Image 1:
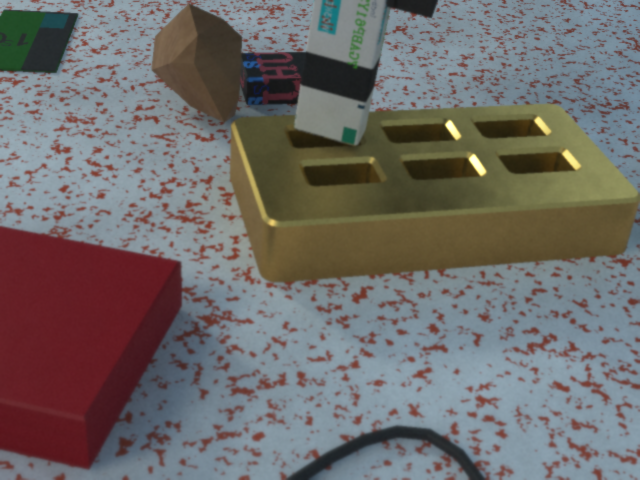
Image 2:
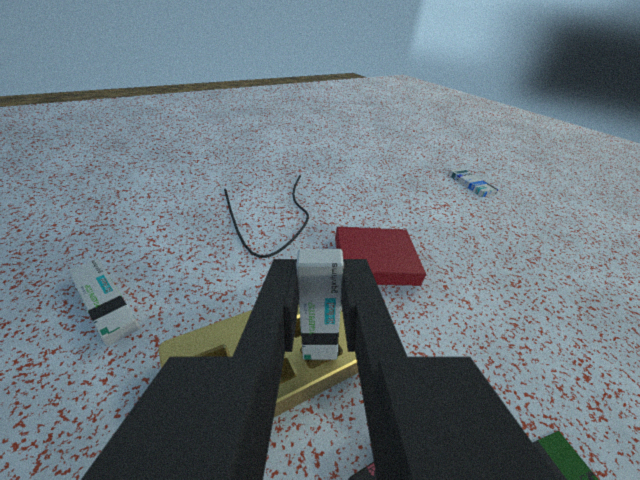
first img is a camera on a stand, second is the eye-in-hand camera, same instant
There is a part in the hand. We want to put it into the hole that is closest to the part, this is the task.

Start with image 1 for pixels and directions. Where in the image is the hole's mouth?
(324, 134)
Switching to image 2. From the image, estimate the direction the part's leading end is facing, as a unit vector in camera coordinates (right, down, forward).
[0.00, 0.79, 0.61]
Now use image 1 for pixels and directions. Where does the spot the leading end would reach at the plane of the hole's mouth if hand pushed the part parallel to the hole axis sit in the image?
(329, 133)
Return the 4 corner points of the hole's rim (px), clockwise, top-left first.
(286, 126), (353, 123), (363, 143), (295, 146)
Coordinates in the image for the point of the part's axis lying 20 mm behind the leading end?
(341, 62)
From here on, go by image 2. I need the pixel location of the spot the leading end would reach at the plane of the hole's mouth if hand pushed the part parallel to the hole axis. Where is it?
(319, 352)
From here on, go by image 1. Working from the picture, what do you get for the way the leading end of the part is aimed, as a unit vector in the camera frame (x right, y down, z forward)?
[-0.15, 0.78, 0.60]
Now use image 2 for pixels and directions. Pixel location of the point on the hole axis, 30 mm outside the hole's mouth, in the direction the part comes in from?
(327, 315)
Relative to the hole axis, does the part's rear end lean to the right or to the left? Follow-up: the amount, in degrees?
5° left
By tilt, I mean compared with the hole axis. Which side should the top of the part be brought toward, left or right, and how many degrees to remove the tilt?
Right, 5°
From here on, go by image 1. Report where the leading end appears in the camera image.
(329, 130)
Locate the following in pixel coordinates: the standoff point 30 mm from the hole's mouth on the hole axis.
(333, 27)
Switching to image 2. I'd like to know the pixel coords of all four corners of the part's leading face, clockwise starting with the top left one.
(305, 344), (334, 344), (335, 358), (304, 358)
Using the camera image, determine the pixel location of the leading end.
(320, 351)
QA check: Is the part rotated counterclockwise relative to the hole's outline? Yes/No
No
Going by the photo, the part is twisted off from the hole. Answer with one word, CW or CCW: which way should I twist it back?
CCW
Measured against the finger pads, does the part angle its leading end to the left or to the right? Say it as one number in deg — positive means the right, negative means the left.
0
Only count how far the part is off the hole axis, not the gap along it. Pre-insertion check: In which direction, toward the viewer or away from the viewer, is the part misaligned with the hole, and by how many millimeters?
Toward the viewer, 1 mm
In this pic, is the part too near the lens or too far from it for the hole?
Too near
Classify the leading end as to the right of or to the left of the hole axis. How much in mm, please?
1 mm left
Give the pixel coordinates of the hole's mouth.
(321, 350)
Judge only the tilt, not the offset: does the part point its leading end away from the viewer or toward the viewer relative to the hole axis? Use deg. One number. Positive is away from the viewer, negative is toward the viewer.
-1
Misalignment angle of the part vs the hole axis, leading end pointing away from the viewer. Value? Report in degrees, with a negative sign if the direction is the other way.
-1
